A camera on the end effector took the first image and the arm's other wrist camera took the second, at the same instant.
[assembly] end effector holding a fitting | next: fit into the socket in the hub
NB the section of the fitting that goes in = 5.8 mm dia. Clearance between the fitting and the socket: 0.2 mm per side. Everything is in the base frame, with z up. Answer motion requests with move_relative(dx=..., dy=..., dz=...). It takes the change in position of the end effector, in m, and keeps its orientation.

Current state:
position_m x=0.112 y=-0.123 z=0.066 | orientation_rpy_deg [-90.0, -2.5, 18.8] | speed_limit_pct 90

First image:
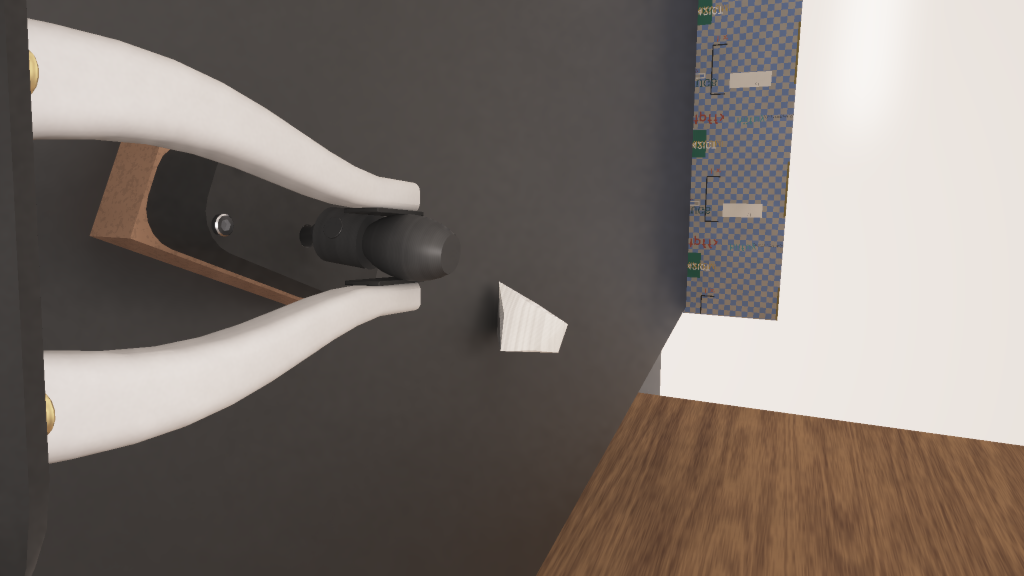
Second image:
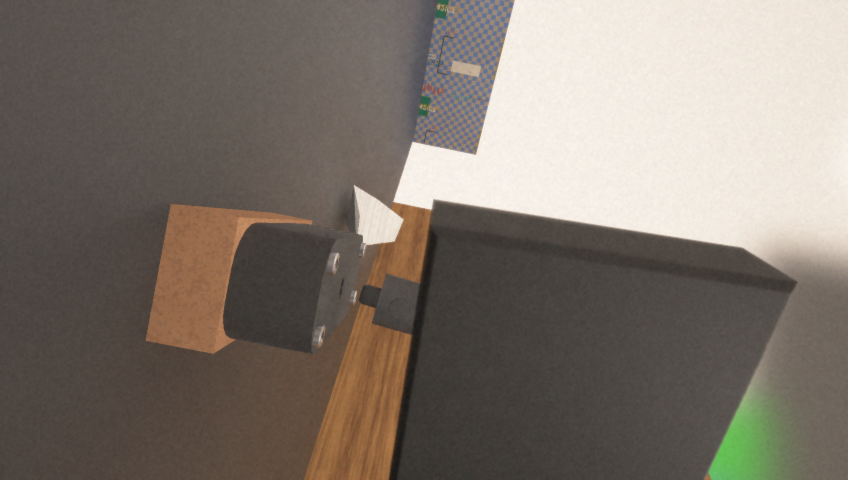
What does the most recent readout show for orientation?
[-90.0, -2.5, 18.8]

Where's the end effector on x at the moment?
0.112 m
